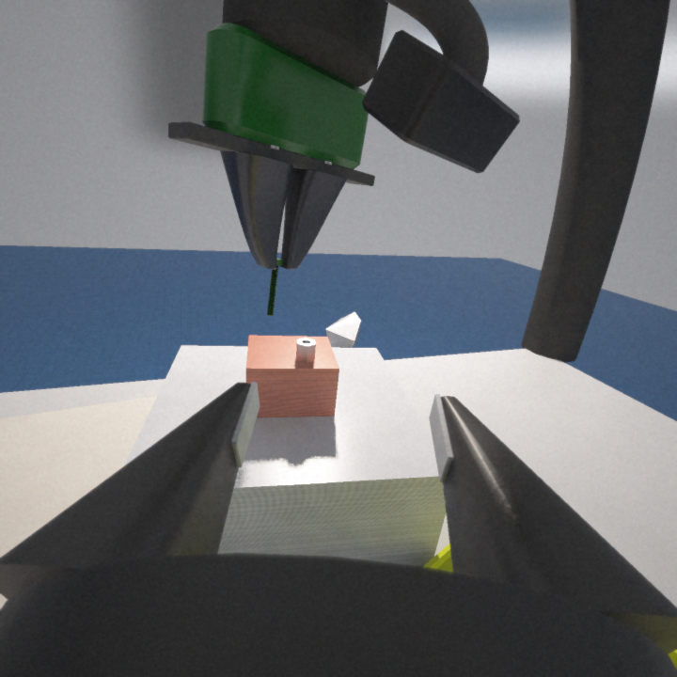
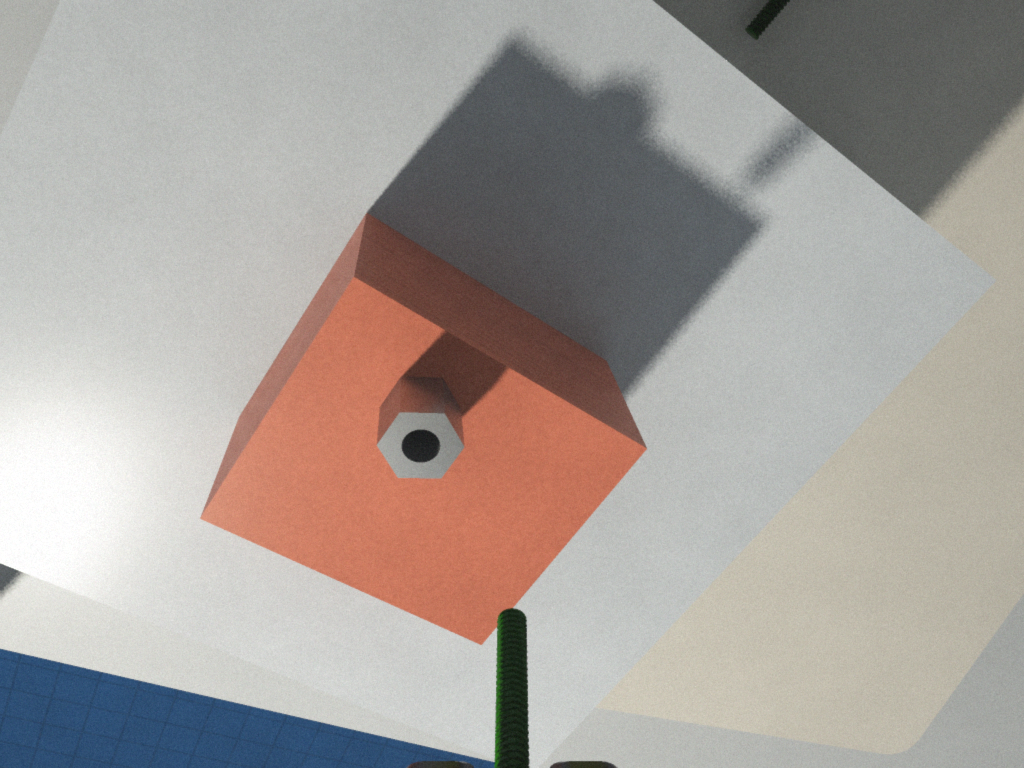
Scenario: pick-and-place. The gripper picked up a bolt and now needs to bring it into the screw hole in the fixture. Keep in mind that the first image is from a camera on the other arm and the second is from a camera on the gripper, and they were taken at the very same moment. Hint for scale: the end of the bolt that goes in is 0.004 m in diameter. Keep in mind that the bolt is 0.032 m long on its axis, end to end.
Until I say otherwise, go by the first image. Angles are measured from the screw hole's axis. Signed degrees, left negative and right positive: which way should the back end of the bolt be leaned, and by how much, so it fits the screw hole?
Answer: -4°

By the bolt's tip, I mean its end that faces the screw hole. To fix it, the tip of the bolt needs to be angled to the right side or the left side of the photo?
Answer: It needs to be angled to the right side.

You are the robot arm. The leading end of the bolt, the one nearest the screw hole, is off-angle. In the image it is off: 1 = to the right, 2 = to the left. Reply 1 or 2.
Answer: 2

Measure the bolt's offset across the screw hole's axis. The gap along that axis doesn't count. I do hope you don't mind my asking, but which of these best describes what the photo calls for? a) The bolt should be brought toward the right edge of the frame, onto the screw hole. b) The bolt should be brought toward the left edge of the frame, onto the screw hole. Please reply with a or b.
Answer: a

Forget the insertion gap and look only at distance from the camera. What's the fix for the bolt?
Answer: Move it toward the camera.

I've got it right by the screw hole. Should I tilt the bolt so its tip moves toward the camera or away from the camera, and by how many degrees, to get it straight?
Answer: Tip away from the camera, 4°
